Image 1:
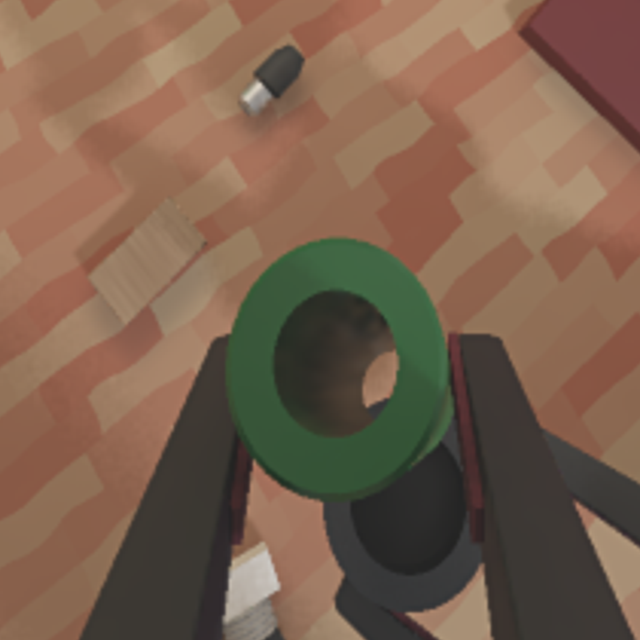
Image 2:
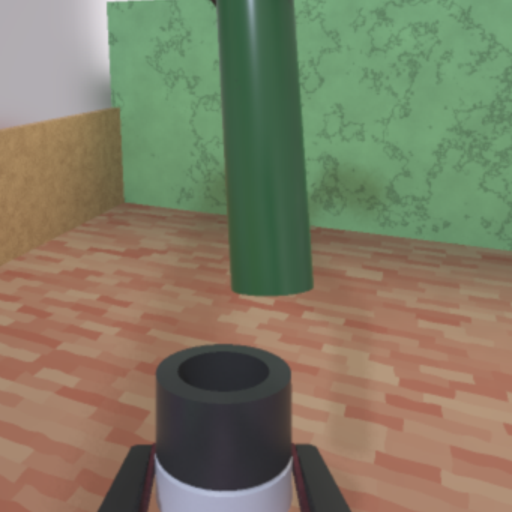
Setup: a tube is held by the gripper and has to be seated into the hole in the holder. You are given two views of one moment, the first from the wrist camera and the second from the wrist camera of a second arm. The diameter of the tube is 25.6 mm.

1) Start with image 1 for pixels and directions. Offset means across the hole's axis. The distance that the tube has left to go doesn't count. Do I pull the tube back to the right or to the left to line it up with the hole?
right
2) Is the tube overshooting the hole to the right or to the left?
left
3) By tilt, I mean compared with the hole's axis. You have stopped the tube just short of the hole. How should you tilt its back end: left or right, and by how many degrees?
Right, 5°
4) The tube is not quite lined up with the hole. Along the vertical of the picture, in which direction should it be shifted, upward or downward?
Downward
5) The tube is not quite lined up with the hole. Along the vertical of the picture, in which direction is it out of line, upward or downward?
Upward
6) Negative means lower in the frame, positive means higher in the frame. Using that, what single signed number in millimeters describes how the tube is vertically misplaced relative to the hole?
+19.5 mm
